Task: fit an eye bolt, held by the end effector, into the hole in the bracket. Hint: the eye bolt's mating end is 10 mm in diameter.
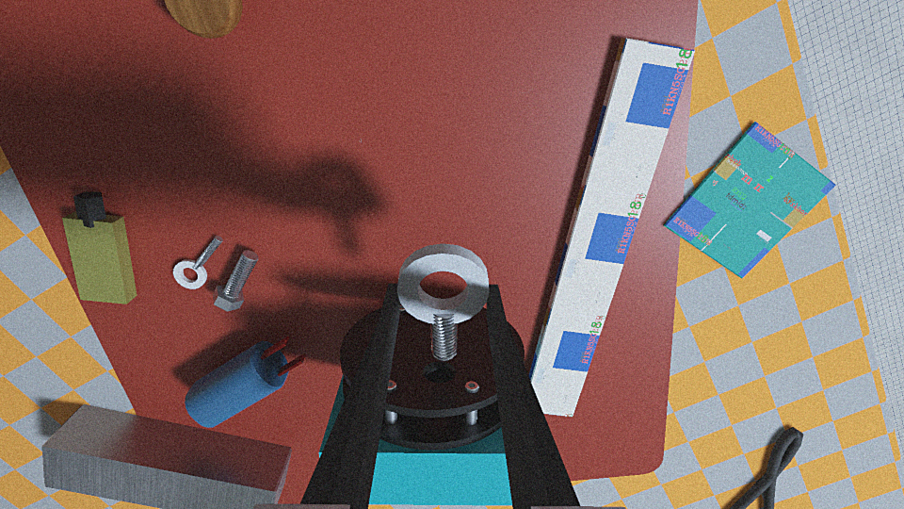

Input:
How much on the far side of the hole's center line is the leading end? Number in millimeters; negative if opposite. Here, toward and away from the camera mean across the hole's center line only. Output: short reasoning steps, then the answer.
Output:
Leading end at (444, 351), hole at (439, 371)
Gap along the axis ≈ 10.9 mm
Pushed straight in, it lands at (443, 374)
Its miss has a component of 2.4 px closer to the camera
Scale that way ≈ 1.64 px/mm
Offset = 2.4 / 1.64 = 1.5 mm
Final answer: -1.5
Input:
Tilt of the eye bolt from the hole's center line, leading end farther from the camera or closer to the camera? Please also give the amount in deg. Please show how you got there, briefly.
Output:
Leading end at (444, 351)
30 mm back along its center line: (443, 292)
If it were straight, that would be at (445, 282)
The difference has a component of 7.7 px closer to the camera
At about 1.37 px/mm, that's 7.7 / 1.37 = 5.6 mm
Its back end leans asin(5.6 / 30) = 11° that way, so its leading end points farther from the camera
Final answer: 11° farther
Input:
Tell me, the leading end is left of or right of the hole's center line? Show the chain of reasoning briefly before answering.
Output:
Leading end at (444, 351), hole at (439, 371)
Gap along the axis ≈ 10.9 mm
Pushed straight in, it lands at (443, 374)
Its miss has a component of 4.6 px right
Scale that way ≈ 2.52 px/mm
Offset = 4.6 / 2.52 = 1.8 mm
Final answer: Right
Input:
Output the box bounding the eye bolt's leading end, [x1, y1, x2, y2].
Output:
[431, 342, 456, 361]
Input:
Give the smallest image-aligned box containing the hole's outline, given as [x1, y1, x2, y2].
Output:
[425, 363, 452, 380]
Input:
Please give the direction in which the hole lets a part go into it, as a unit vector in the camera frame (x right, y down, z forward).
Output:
[-0.01, 0.92, 0.40]
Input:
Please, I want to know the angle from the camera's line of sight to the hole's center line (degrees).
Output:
51
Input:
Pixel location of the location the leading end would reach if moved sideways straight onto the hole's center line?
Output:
(439, 349)
